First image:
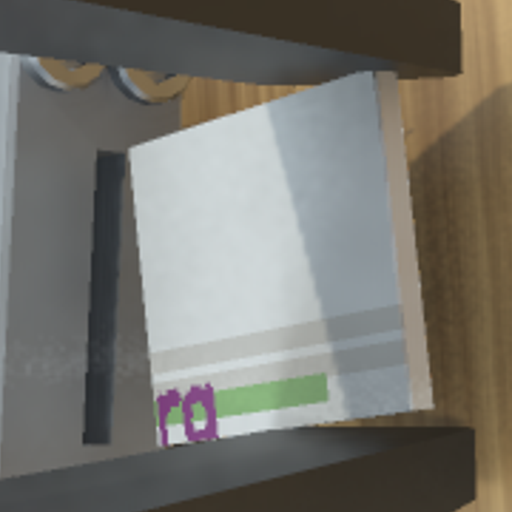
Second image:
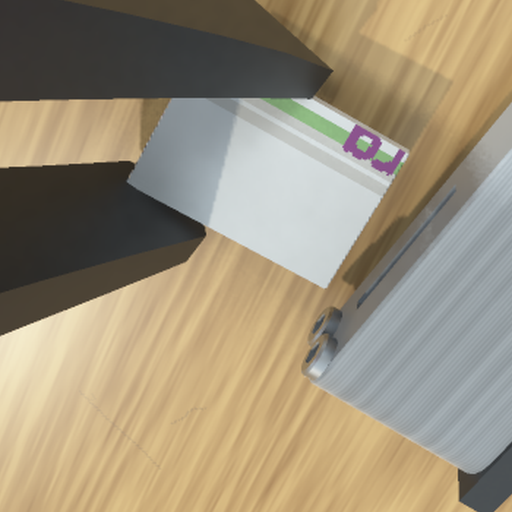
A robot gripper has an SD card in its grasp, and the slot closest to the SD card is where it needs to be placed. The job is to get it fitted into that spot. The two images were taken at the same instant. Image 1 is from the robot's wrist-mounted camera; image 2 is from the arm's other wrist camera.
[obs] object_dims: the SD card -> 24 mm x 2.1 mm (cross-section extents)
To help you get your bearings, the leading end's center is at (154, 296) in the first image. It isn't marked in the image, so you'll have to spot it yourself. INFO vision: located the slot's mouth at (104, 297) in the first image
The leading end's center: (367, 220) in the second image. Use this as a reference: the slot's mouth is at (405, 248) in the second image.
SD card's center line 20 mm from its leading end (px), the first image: (302, 261)
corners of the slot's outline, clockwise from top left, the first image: (96, 149), (125, 153), (112, 445), (82, 445)
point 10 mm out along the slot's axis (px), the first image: (163, 294)
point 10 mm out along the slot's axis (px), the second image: (348, 211)
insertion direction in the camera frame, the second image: [0.79, 0.55, 0.26]
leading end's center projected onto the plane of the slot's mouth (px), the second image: (405, 245)
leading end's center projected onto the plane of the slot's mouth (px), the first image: (114, 298)
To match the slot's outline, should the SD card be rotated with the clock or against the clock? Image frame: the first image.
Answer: with
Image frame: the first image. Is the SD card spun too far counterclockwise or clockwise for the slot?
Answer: Counterclockwise
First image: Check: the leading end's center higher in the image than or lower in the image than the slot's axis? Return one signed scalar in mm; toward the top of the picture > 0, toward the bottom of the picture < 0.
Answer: -0.1
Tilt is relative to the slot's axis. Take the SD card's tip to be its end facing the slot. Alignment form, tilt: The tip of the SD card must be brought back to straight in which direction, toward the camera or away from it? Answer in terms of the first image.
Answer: The tip must be brought back 4° away from the camera.
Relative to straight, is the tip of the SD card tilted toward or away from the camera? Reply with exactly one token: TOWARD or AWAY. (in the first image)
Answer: TOWARD
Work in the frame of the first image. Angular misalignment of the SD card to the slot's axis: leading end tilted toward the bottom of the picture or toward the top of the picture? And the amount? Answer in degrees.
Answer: down, 6 deg
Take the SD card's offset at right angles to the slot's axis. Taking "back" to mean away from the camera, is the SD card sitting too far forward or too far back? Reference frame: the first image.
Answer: too far back
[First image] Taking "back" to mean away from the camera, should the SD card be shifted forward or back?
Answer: forward
